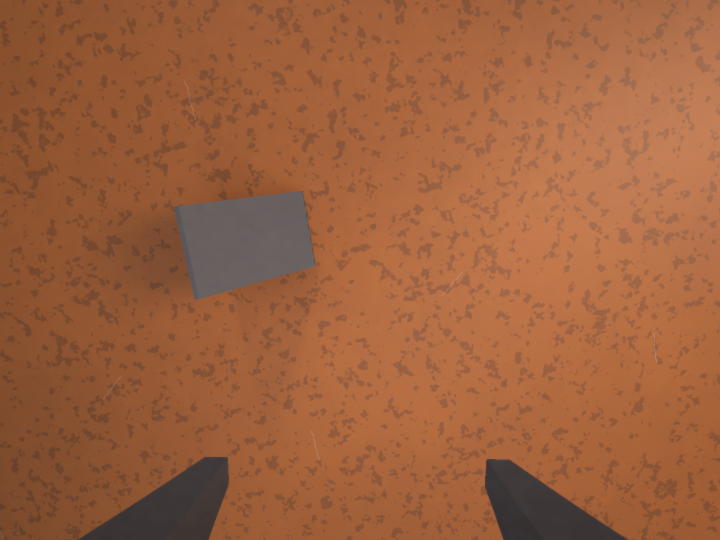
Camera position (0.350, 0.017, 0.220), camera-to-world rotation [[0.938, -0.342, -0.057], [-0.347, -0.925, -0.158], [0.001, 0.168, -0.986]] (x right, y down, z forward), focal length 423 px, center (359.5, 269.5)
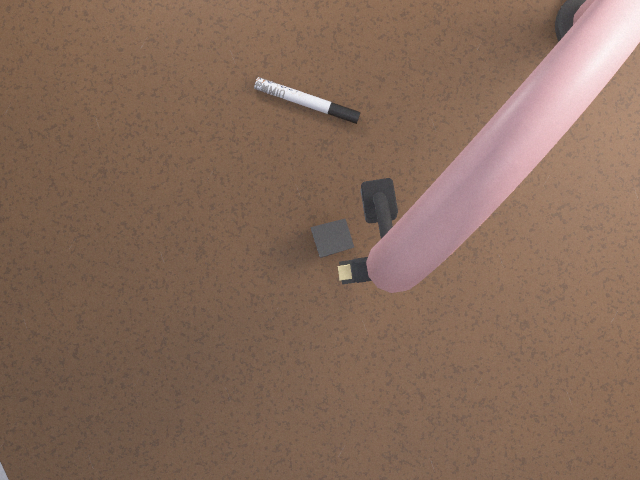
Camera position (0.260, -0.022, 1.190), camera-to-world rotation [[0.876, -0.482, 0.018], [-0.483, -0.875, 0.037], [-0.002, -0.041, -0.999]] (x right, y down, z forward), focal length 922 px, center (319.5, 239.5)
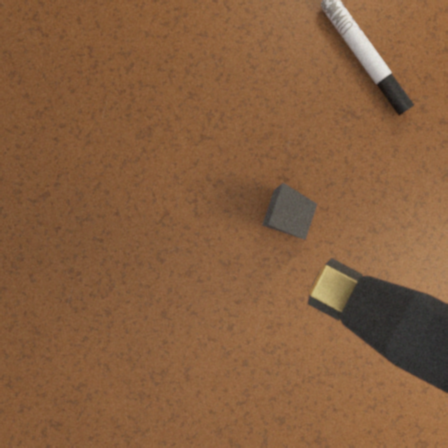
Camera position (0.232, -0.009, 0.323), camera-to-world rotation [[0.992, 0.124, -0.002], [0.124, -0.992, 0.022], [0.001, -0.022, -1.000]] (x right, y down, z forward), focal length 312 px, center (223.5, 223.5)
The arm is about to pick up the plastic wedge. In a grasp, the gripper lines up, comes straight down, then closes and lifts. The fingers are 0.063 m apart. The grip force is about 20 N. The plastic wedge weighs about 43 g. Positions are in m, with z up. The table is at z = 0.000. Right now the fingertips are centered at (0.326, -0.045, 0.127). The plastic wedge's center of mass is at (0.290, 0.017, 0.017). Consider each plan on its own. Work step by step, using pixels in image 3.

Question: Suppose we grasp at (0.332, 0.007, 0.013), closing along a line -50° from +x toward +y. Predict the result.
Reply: Open fingertips: (309, 201) and (344, 254)
Their height above the table: 0.013 m
Way in: a finger hits the plastic wedge at (304, 198).
Answer: A finger hits the plastic wedge on the way in.

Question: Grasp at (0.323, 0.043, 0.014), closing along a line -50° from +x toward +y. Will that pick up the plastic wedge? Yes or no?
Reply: Open fingertips: (304, 163) and (339, 216)
Their height above the table: 0.014 m
Way in: clear.
Between the pads: nothing. They close 0.011 m to the side of it.
Answer: No
